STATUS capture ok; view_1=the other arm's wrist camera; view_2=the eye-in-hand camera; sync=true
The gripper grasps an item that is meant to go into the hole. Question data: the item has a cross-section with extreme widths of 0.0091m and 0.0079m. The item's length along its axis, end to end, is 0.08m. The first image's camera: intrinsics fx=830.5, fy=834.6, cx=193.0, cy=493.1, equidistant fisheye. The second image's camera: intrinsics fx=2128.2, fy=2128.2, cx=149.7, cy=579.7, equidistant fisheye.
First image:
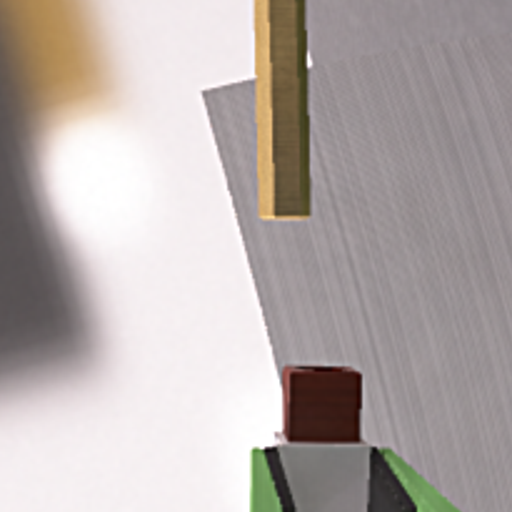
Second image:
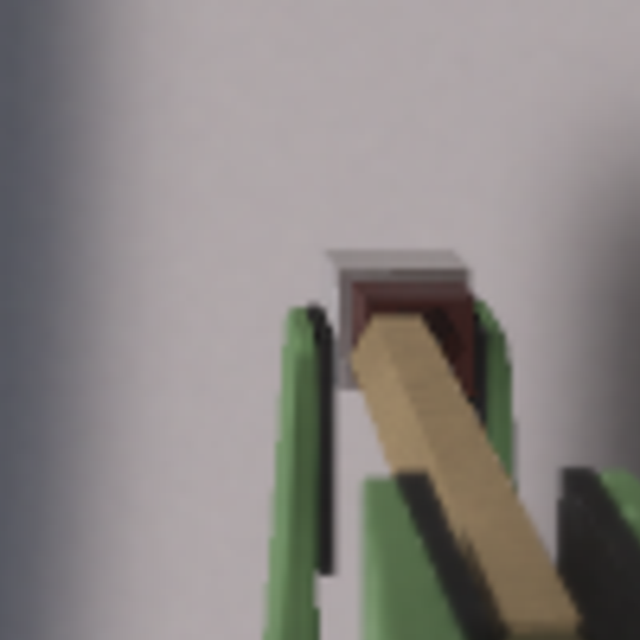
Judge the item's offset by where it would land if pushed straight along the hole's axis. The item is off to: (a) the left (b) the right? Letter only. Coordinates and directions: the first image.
a

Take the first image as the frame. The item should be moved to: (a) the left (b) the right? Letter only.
b

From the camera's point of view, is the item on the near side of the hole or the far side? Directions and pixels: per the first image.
The far side.

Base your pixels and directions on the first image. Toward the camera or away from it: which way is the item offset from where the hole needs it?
Away

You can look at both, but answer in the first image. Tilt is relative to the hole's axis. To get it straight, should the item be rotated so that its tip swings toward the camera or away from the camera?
Toward the camera

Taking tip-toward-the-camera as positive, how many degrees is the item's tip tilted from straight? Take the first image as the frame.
-4 degrees
